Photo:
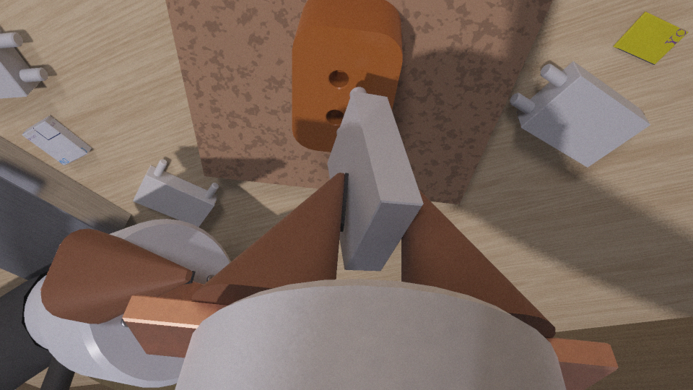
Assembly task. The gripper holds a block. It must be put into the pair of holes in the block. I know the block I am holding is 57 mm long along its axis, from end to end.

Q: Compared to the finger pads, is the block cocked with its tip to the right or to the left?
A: left
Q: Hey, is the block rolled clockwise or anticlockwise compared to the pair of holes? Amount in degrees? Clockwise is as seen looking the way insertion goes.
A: 11° clockwise
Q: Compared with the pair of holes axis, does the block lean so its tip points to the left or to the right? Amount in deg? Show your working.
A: Tip at [350, 112]
50 mm back along its center line: [376, 220]
If it were straight, that would be at [341, 219]
The difference has a component of 35.3 px to the right
At about 3.47 px/mm, that's 35.3 / 3.47 = 10.2 mm
Its tail end leans asin(10.2 / 50) = 12° that way, so its tip points to the left
Final answer: 12° left
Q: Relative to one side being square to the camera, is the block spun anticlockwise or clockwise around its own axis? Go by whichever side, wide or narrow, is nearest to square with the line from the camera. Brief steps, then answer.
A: Across its tip, its midline runs from [343, 111] to [358, 113]
Square to the camera, that would run from [343, 114] to [358, 110]
So it's rolled about 28° clockwise
Final answer: clockwise
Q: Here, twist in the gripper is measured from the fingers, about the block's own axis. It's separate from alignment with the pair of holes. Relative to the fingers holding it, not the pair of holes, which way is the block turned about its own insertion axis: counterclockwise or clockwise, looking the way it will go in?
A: Clockwise
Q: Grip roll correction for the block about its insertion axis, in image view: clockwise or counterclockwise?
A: counterclockwise
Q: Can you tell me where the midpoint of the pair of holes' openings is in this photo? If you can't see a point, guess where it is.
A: [336, 99]
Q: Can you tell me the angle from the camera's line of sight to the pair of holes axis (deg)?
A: 36
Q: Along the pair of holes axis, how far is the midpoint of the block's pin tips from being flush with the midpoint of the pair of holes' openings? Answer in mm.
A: 6.7 mm
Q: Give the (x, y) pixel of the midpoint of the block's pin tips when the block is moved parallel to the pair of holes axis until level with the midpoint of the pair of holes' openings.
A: [351, 101]
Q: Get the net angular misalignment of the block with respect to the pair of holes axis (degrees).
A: 12
